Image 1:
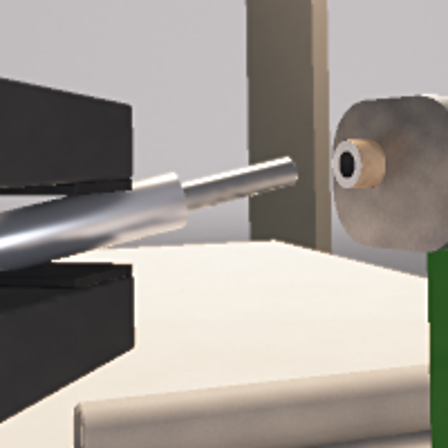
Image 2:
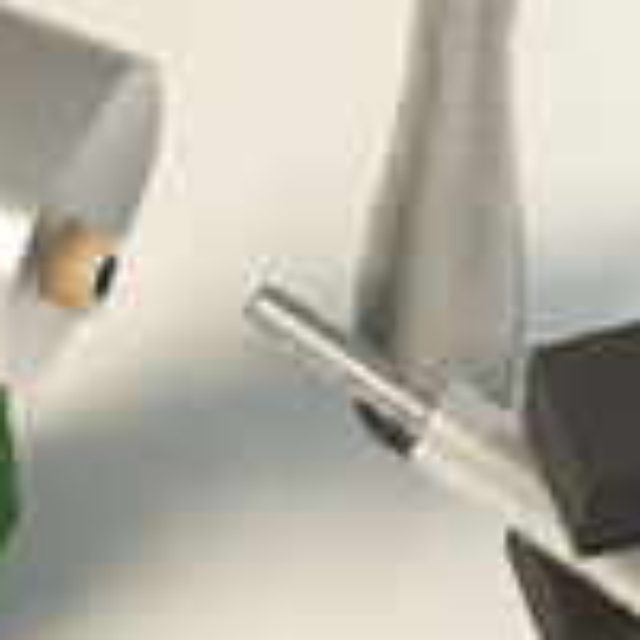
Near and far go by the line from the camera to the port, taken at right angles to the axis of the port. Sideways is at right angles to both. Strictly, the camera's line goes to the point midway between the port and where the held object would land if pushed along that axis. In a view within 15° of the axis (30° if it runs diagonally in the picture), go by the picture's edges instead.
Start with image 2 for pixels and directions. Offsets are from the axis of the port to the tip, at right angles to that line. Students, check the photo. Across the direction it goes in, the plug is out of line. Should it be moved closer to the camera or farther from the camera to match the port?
Closer
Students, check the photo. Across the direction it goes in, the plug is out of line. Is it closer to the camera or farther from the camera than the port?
Farther
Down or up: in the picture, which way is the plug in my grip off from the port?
up
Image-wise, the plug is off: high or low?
High
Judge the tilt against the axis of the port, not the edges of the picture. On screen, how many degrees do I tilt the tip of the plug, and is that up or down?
11°, down
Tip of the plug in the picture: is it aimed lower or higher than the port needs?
higher
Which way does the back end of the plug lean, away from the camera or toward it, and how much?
Away from the camera, 6 degrees.
